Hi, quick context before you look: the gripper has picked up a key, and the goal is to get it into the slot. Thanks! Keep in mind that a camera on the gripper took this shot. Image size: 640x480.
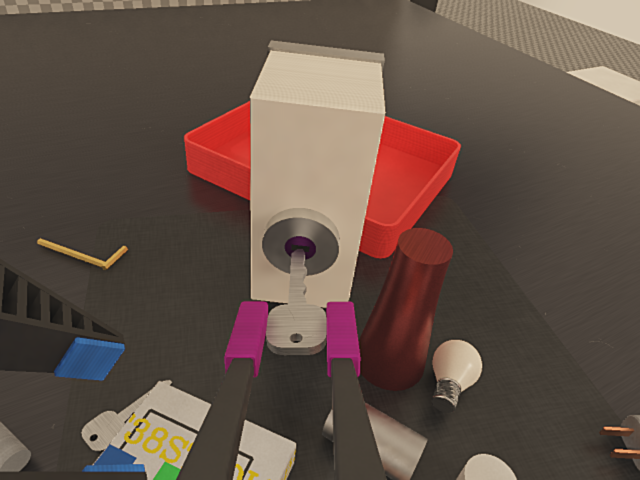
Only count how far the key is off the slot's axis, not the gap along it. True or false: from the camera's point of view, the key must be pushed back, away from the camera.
False
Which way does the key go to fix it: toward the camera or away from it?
Toward the camera, 1.2 mm.
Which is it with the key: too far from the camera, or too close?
Too far from the camera, 1.2 mm.
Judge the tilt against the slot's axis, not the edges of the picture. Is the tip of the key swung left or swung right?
It's swung left.
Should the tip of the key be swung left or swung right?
It should be swung right.
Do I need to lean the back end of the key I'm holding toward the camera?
No.
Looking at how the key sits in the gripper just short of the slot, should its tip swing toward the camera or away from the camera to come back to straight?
Its tip should swing 6° toward the camera.
